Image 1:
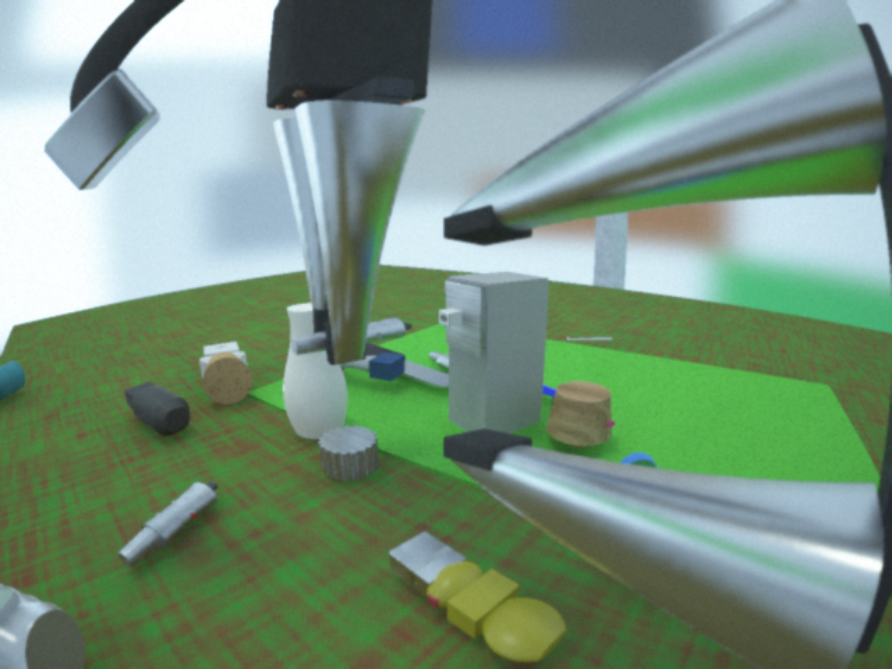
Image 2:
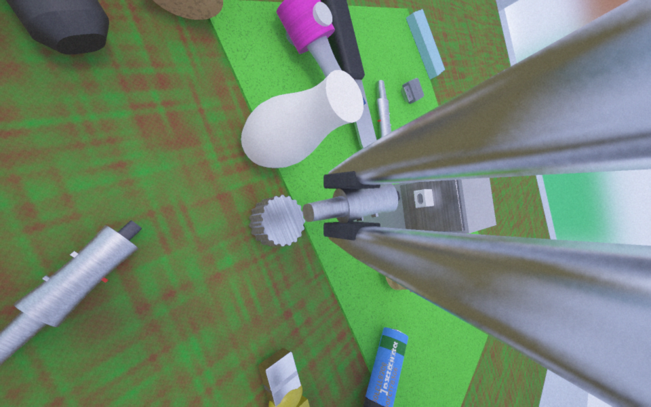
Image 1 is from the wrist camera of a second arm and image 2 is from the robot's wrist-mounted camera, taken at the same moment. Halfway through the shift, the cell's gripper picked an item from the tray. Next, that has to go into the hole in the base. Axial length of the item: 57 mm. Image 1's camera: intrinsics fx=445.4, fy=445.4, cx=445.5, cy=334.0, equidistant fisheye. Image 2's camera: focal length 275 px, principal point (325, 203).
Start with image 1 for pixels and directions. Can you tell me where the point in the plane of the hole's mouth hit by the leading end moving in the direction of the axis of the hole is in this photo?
(441, 320)

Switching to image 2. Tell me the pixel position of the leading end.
(397, 195)

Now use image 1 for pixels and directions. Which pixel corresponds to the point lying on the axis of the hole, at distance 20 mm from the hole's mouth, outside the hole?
(407, 324)

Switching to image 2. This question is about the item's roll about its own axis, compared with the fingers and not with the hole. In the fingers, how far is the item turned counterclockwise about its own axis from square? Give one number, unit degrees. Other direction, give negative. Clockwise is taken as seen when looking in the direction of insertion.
6.7

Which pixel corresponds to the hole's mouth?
(419, 198)

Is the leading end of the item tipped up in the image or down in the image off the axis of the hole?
Up

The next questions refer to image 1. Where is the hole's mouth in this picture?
(443, 318)

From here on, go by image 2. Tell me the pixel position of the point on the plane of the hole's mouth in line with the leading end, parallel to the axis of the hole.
(416, 194)

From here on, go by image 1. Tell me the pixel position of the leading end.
(408, 325)

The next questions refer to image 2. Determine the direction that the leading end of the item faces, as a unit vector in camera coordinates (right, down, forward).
[0.74, -0.13, 0.66]

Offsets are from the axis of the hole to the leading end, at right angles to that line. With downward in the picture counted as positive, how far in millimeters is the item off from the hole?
-2.4 mm

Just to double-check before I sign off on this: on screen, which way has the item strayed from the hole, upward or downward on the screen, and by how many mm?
Upward, 2.4 mm

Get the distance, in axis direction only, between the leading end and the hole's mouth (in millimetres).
18.3 mm

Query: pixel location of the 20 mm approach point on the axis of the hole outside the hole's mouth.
(398, 200)

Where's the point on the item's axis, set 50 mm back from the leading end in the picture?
(321, 210)

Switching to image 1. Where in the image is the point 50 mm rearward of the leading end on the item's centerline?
(308, 344)

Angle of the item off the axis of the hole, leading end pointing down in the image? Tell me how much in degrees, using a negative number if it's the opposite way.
-1.0

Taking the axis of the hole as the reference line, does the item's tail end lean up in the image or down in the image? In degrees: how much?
Down, 1.0 deg
